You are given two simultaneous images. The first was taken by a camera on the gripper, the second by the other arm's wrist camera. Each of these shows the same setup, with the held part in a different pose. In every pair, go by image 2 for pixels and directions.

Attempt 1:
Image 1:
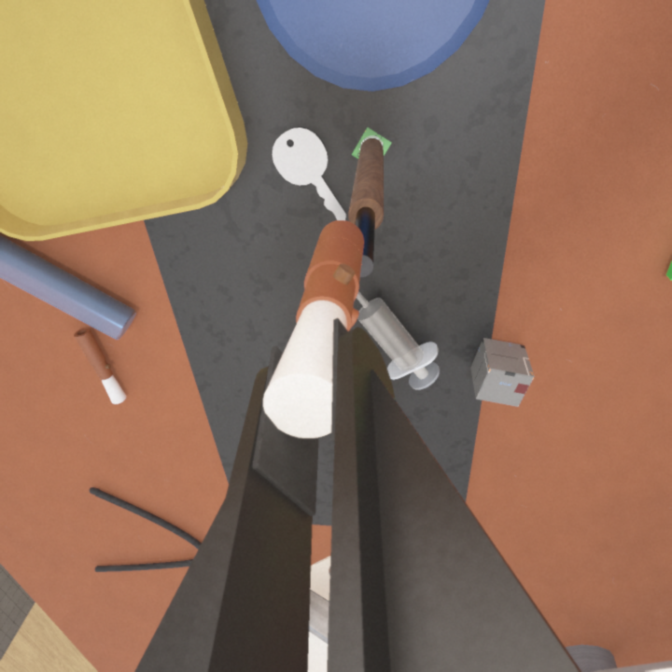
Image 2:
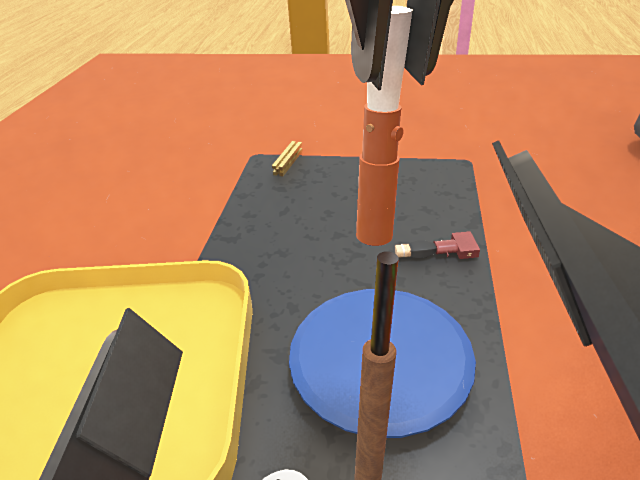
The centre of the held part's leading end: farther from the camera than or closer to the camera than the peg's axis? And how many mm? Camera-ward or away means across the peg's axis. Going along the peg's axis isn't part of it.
8 mm farther
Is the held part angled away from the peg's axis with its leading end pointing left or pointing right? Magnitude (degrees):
0°
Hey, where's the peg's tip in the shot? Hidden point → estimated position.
(387, 257)
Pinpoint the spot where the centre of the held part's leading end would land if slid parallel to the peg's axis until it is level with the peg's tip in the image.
(373, 241)

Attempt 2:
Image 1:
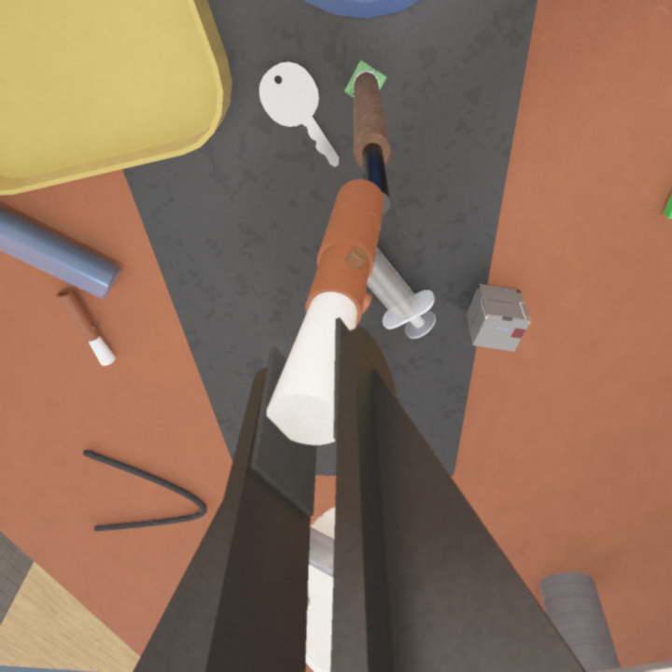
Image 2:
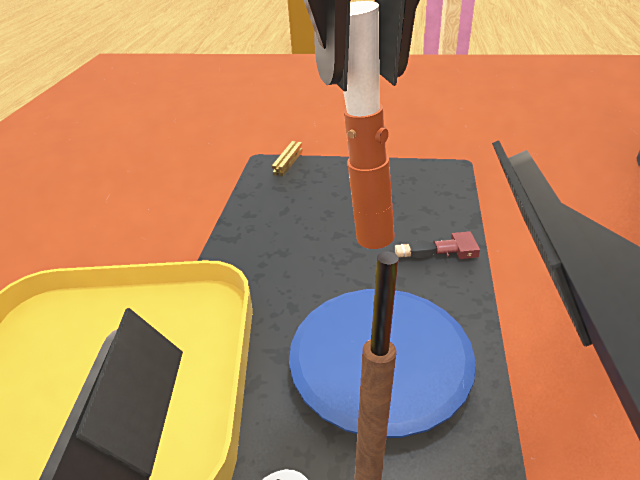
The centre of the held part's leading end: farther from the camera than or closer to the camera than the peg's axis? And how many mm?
3 mm farther
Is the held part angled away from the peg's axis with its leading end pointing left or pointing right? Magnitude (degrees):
7° right
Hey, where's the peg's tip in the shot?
(387, 257)
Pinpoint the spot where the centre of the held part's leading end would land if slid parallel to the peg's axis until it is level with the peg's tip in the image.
(374, 250)

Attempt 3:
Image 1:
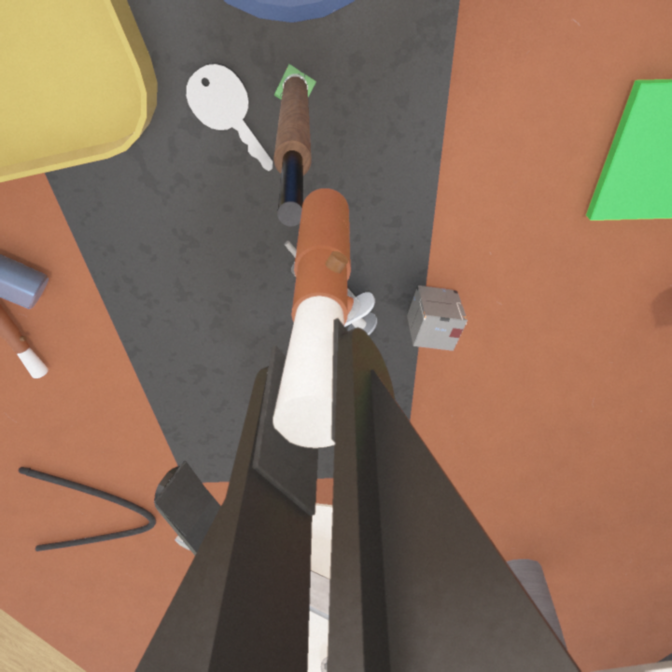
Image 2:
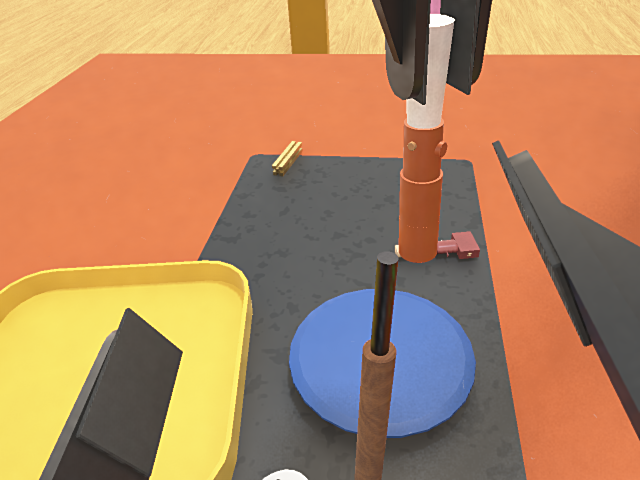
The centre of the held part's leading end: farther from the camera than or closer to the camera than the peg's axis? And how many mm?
2 mm farther
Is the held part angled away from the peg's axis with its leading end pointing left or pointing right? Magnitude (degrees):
4° right
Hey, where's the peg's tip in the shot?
(387, 257)
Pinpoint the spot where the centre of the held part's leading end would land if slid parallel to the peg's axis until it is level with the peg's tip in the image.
(416, 257)

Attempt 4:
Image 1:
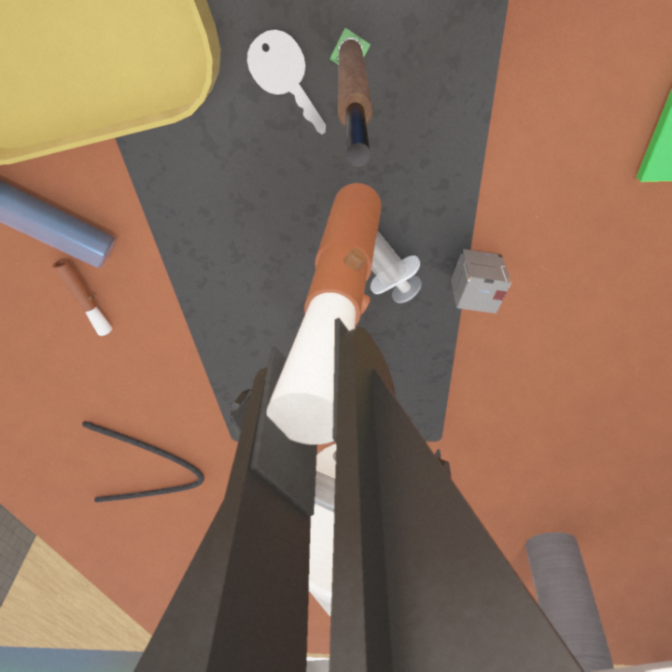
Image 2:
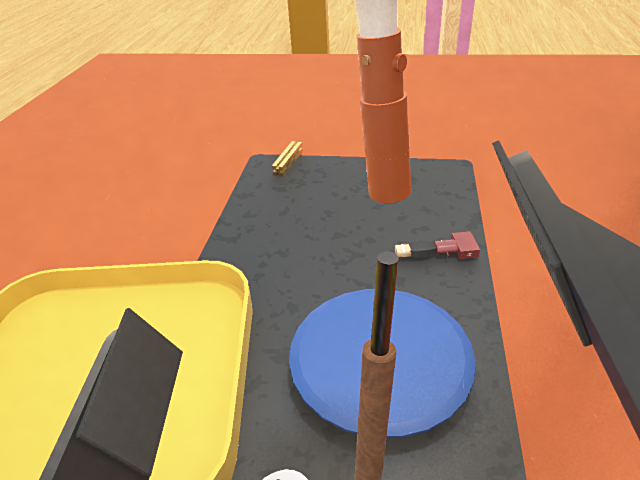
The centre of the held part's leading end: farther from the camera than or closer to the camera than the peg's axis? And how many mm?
3 mm closer
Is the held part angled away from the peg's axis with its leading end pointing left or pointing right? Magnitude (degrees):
8° right
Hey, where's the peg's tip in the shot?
(387, 257)
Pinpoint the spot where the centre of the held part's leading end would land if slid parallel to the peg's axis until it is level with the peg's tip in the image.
(384, 264)

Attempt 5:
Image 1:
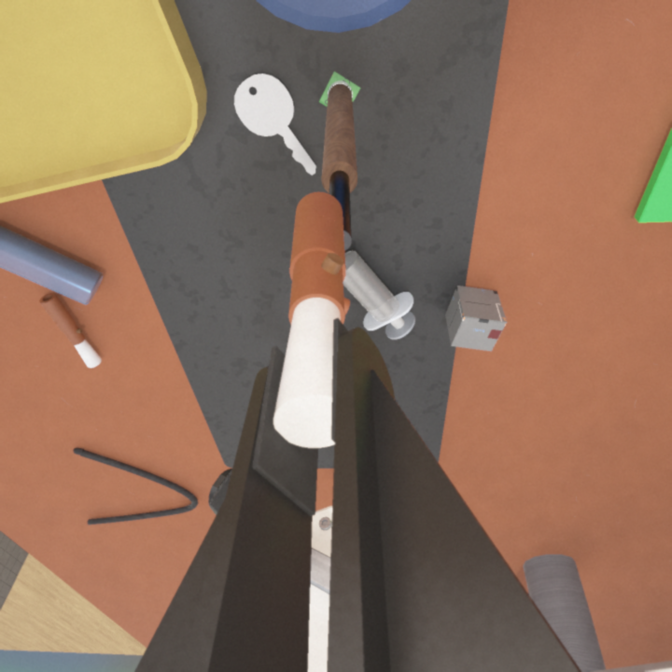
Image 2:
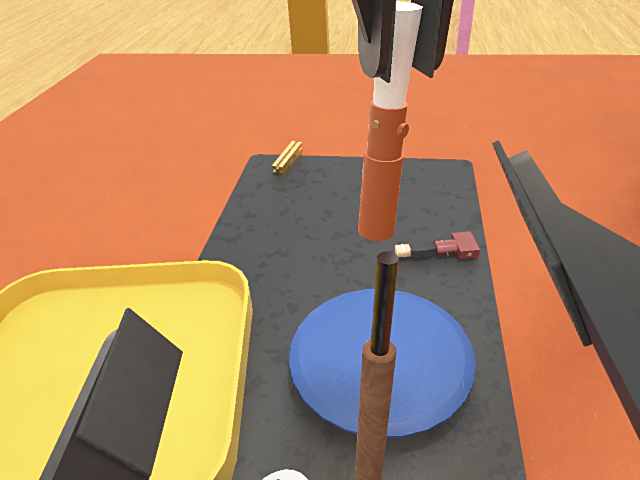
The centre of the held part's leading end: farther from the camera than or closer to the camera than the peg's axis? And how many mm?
9 mm farther
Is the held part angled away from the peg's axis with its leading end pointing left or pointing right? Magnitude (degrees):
1° left
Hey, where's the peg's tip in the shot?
(387, 257)
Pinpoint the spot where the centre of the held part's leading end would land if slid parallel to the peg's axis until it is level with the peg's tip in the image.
(375, 239)
